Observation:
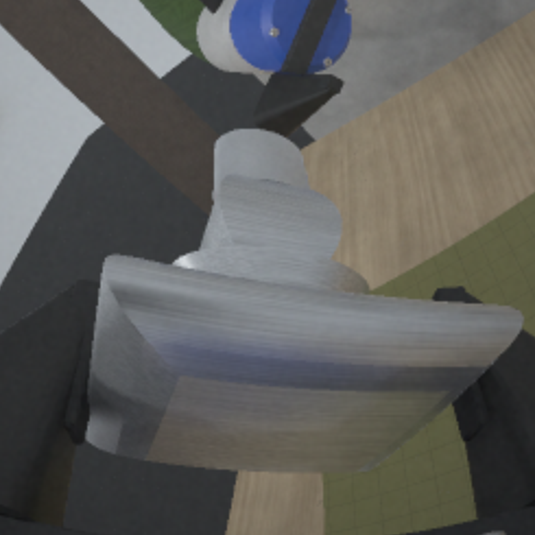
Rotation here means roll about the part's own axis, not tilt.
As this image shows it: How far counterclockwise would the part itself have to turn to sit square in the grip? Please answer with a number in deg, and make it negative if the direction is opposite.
13
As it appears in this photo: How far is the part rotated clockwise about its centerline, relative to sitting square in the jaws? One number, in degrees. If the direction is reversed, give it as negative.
13
